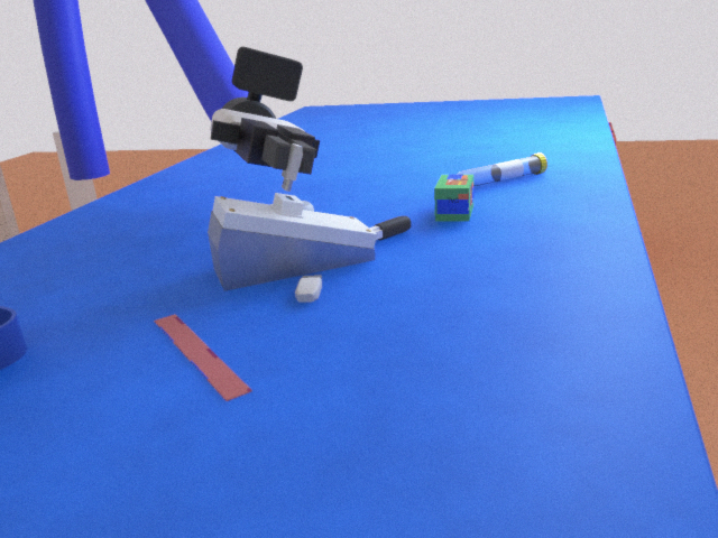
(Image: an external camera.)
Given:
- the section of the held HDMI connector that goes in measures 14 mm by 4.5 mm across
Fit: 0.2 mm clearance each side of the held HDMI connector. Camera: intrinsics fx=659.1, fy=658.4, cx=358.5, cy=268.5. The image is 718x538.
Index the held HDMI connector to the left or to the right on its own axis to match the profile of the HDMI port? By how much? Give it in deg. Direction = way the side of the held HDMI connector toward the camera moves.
Can't tell exactly from this view: probably between 16° left and 14° right. I'd look again from closer, or from another side.

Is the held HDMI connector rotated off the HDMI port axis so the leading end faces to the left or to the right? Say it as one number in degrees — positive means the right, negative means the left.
-3

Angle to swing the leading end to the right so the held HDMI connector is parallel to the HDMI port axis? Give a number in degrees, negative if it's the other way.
3

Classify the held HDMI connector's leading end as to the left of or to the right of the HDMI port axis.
Left

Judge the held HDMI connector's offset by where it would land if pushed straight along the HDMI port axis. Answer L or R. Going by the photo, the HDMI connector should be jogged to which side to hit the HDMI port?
R

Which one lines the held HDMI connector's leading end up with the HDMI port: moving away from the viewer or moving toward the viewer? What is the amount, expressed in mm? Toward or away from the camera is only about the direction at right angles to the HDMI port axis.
Hard to tell from this view: probably between 15.0 mm toward and 6.0 mm away. I'd look again from closer, or from another side.
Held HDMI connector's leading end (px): [285, 189]
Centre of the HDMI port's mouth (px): [289, 198]
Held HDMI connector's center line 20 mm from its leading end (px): [292, 164]
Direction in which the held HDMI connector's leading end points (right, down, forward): [-0.28, 0.93, 0.23]
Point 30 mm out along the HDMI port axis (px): [297, 160]
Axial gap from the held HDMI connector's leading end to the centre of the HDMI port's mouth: 6.2 mm
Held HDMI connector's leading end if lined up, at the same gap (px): [290, 190]
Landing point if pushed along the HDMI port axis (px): [283, 197]
